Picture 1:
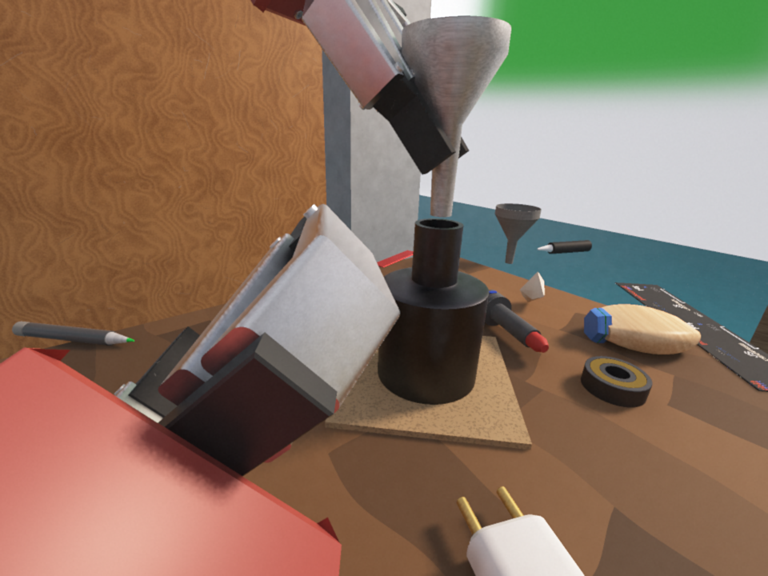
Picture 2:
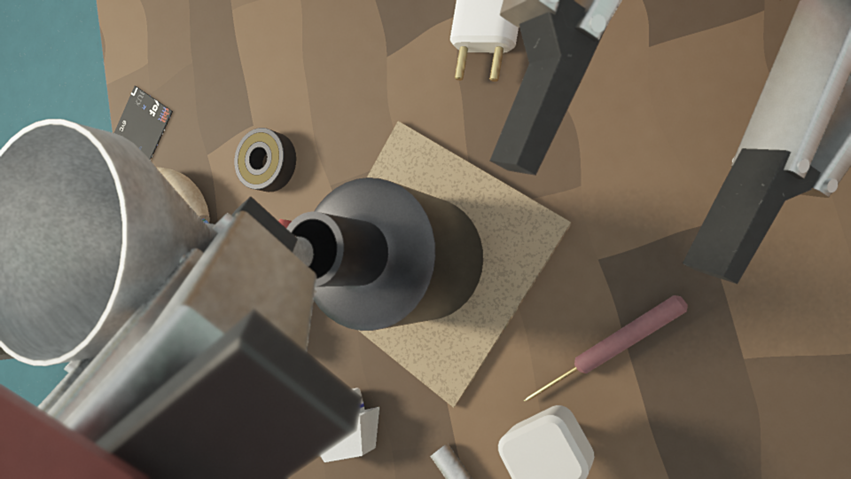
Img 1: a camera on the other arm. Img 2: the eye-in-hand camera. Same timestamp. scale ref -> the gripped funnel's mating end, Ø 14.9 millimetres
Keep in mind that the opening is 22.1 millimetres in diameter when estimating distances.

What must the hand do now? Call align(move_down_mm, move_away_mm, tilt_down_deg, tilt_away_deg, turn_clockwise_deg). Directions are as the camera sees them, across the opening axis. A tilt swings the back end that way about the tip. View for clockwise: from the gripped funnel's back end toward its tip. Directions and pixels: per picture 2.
align(-2.1, -1.8, -1, 0, 0)
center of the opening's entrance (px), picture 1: [439, 223]
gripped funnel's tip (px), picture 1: [440, 214]
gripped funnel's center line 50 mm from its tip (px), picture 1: [448, 117]
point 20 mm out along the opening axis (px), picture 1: [442, 187]
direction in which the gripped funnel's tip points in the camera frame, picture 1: [-0.01, 0.92, 0.38]
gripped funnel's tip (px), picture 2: [299, 254]
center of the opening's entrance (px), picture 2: [311, 249]
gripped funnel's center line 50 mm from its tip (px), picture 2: [185, 248]
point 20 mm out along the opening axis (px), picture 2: [274, 246]
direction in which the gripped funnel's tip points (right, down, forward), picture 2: [0.40, 0.05, 0.91]
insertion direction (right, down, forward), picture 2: [0.41, 0.06, 0.91]
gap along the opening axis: 4.4 mm
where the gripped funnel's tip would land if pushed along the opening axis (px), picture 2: [306, 254]
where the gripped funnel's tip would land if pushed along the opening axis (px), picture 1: [440, 222]
